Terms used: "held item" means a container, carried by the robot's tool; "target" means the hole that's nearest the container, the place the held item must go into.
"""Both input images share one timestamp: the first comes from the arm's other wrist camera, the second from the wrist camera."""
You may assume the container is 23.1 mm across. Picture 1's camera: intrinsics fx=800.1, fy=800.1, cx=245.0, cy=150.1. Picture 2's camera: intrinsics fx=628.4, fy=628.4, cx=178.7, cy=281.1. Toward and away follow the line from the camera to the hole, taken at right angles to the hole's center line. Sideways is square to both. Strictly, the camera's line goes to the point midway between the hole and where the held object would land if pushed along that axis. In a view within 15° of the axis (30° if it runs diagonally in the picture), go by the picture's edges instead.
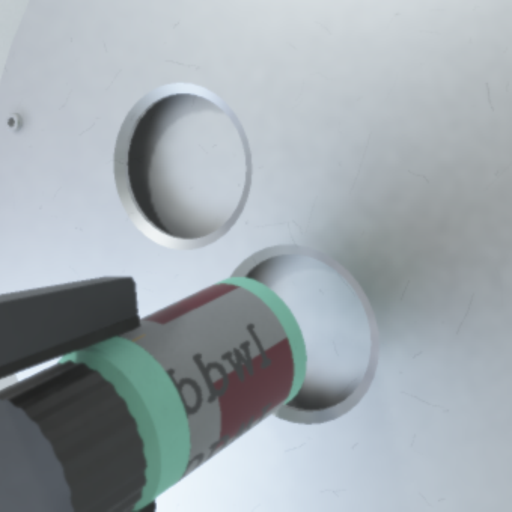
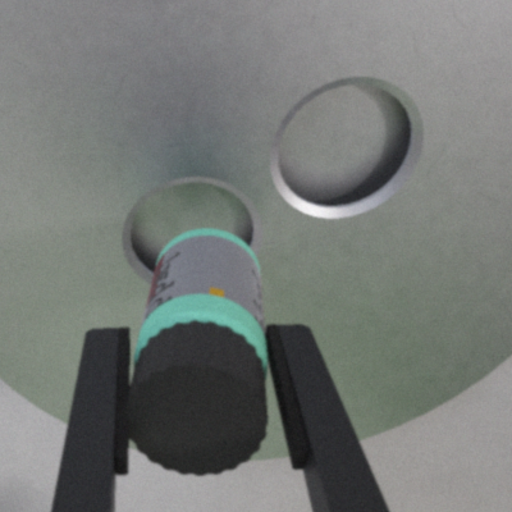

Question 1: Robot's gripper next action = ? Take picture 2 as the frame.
Swing the container's back end 6.0° right and 10.5° away from the camera, pivoting on its leading end. Move the container 2 mm left. Then guide it straight in.
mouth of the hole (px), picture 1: (293, 334)
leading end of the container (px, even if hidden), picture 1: (257, 338)
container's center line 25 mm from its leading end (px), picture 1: (156, 398)
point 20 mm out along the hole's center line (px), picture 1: (240, 362)
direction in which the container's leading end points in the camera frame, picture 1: [0.61, -0.18, 0.77]
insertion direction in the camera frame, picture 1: [0.49, -0.03, 0.87]
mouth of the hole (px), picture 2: (192, 239)
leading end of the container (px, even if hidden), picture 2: (207, 272)
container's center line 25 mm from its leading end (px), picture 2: (202, 333)
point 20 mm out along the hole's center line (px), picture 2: (199, 291)
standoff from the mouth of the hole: 13 mm
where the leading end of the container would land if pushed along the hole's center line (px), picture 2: (202, 239)
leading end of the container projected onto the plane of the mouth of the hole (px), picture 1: (291, 321)
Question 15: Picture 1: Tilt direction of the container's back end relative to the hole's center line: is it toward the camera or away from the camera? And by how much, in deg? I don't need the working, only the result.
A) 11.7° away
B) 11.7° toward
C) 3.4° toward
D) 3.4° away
A
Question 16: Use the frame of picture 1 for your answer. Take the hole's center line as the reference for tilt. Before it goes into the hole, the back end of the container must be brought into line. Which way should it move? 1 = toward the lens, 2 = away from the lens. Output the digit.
1
